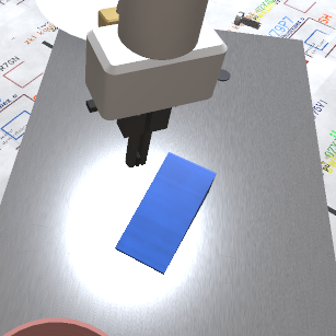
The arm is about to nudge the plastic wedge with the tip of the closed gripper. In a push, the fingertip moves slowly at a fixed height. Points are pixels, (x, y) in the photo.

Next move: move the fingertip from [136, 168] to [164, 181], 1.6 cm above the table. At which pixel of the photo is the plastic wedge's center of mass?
[172, 202]

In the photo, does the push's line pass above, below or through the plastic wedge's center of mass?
Above it

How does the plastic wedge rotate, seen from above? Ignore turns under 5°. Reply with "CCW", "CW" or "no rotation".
CW
